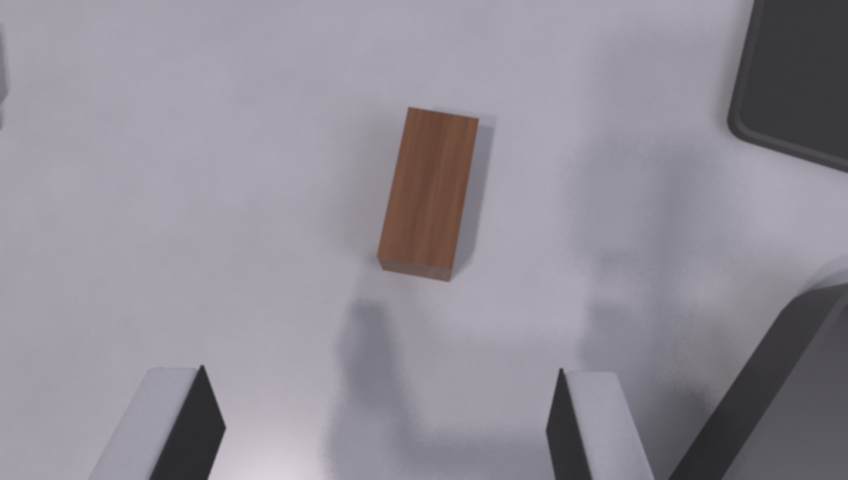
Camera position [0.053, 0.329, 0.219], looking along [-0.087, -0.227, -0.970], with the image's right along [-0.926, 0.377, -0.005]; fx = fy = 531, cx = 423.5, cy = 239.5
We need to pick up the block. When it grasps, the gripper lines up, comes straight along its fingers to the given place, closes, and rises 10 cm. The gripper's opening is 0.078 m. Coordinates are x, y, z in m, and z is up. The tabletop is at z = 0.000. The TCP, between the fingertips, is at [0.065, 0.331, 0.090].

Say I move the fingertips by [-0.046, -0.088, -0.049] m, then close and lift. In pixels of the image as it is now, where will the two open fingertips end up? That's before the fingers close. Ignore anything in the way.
[319, 112] and [531, 113]

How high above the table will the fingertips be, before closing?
0.041 m

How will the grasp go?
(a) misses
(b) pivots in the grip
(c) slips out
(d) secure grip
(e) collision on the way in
a
